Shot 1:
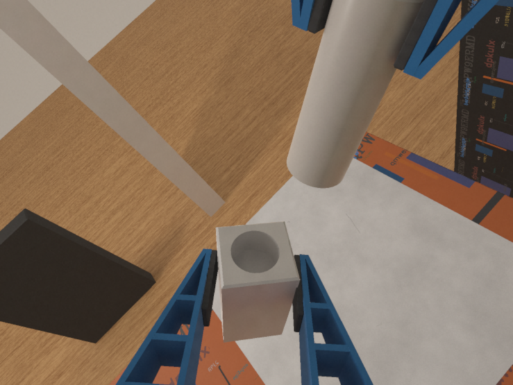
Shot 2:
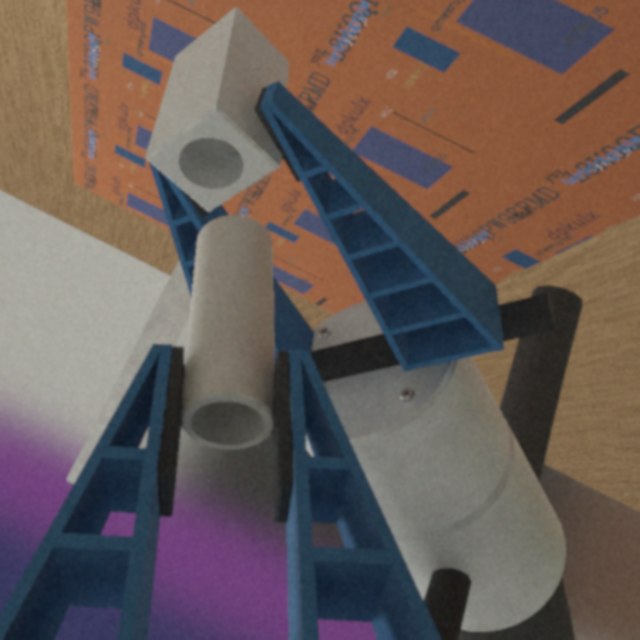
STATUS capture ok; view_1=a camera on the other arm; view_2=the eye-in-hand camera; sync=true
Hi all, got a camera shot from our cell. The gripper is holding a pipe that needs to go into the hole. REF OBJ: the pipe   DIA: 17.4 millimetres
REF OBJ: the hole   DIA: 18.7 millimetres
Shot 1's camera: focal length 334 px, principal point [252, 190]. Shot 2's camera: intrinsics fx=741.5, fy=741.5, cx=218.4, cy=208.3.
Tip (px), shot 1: [315, 166]
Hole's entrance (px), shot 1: [255, 250]
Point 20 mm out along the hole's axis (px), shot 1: [258, 219]
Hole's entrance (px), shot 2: [210, 164]
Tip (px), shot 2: [234, 244]
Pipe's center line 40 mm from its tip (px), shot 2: [229, 385]
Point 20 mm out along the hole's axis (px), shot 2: [201, 211]
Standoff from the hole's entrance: 42.6 mm
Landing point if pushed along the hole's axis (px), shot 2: [250, 134]
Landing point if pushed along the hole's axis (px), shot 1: [294, 245]
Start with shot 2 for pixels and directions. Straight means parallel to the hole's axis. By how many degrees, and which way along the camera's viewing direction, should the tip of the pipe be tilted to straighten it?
3° toward the camera
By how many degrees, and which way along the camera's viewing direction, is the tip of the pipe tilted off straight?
3° away from the camera
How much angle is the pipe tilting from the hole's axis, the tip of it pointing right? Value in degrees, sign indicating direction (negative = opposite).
-4
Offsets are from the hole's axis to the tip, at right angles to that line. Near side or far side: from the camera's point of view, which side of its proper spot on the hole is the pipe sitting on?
Near side
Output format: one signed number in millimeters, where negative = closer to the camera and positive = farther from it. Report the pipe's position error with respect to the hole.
-12.5
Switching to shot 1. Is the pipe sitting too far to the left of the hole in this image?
No
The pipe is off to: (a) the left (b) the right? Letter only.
b
